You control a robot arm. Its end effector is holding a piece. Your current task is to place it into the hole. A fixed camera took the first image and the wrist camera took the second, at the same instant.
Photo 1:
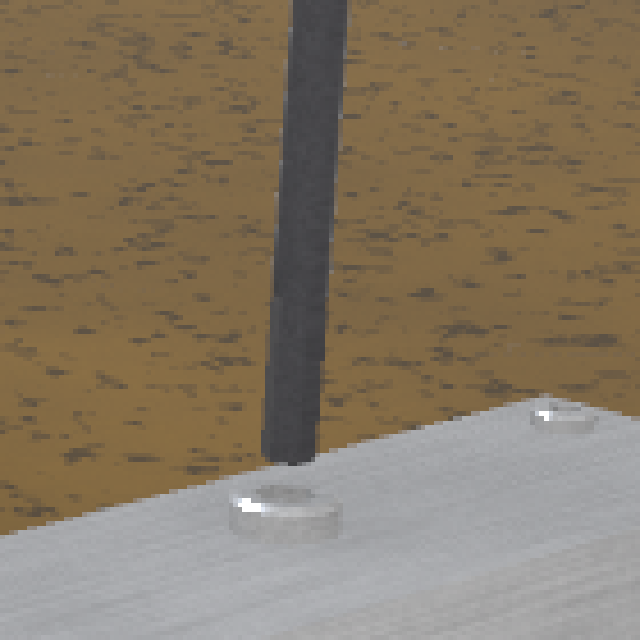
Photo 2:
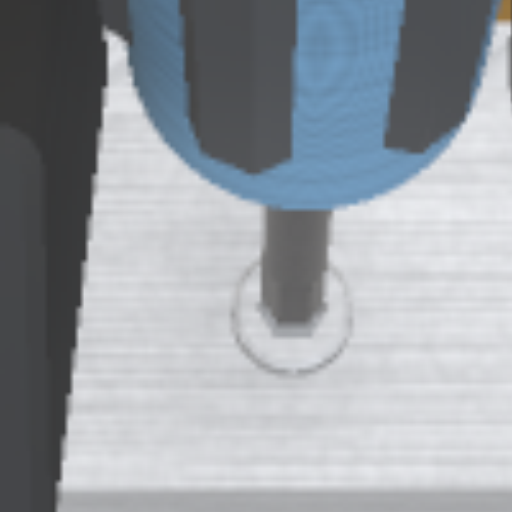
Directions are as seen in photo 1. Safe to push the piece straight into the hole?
Yes. It's lined up and straight, so push it straight in.
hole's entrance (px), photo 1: (285,493)
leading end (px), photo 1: (287,459)
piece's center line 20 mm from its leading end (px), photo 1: (311,122)
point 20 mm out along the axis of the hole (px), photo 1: (307,158)
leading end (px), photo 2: (292,299)
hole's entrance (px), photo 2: (292,307)
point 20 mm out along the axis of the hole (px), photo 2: (297,217)
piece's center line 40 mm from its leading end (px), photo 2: (304,82)
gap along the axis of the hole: 2.1 mm
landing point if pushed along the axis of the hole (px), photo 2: (292,307)
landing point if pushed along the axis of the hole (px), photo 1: (285,493)
